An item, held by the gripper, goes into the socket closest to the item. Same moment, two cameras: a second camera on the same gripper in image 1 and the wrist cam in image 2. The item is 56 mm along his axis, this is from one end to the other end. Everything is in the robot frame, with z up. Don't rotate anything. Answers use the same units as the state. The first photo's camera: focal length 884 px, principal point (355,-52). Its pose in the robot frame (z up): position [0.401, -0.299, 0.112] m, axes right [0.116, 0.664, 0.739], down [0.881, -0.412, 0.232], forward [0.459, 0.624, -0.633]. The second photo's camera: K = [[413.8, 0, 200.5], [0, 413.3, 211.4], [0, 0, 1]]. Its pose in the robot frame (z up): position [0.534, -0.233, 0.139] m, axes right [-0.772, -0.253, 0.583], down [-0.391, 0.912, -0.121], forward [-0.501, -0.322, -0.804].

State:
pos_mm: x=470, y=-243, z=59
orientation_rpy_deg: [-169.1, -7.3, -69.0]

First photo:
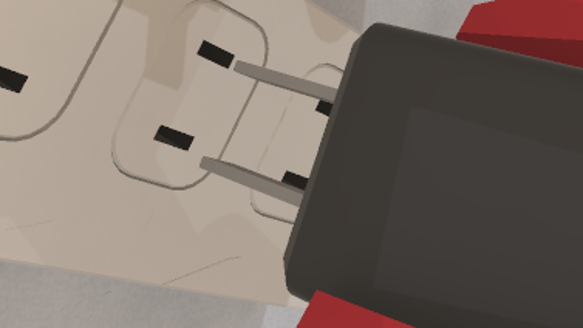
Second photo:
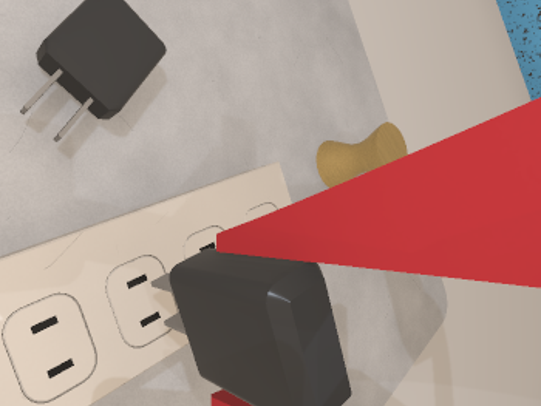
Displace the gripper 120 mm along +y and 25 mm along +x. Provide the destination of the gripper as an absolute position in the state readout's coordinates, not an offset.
x=495, y=-123, z=59
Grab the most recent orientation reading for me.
[-169.1, -7.3, -69.0]
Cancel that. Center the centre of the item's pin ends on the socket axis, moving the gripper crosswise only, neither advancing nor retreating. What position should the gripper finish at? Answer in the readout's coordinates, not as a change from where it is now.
x=472, y=-242, z=59
